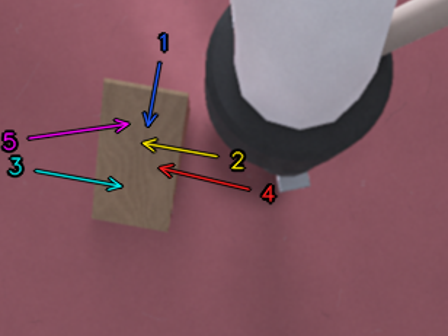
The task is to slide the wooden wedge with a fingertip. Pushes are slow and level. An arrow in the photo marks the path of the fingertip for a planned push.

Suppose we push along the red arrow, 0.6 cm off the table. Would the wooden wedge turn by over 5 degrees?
Yes.
